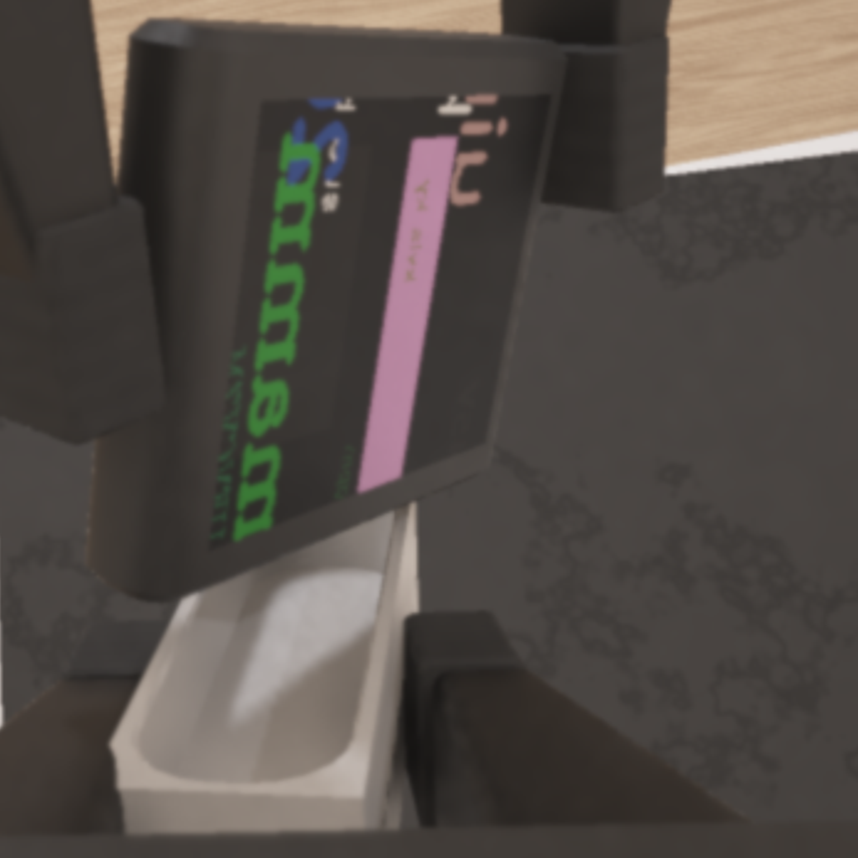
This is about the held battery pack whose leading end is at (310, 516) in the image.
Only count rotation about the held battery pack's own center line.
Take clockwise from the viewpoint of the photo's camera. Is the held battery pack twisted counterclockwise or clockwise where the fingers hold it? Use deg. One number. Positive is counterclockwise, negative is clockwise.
7
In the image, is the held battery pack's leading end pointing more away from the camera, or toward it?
Away
